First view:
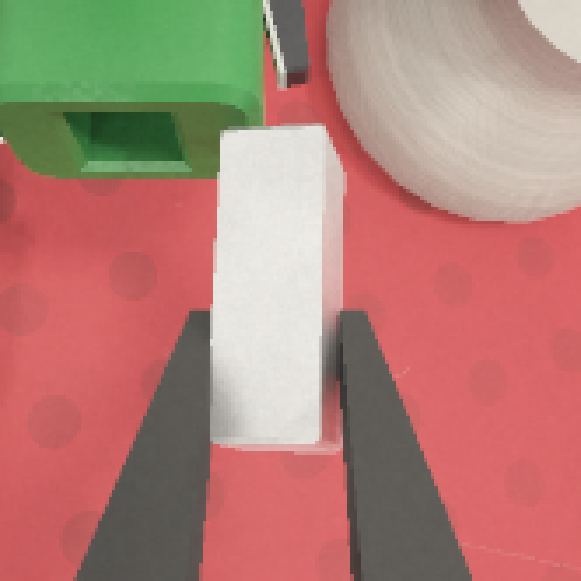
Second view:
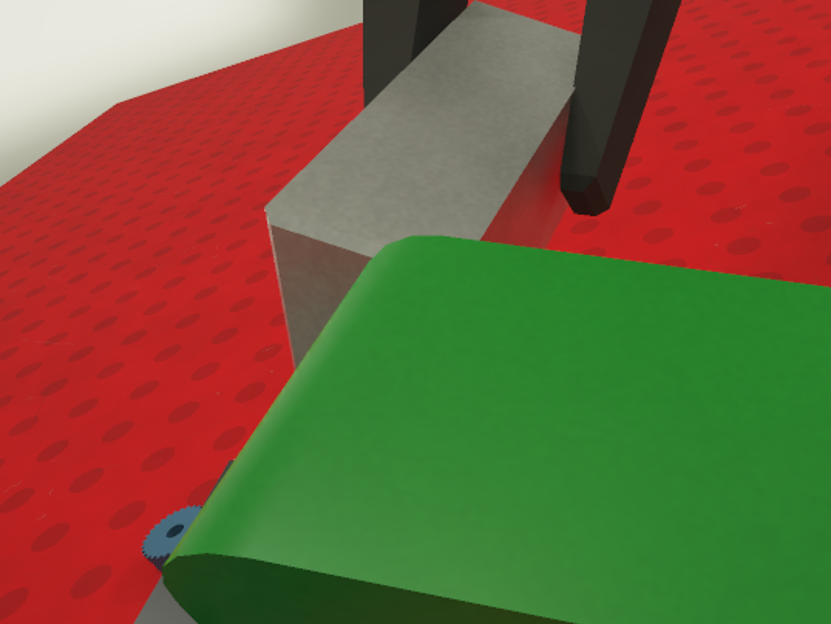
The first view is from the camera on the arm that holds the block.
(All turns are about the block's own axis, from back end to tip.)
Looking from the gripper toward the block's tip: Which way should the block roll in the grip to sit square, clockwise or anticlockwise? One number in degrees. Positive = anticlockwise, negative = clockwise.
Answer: -12
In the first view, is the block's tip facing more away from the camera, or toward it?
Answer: away
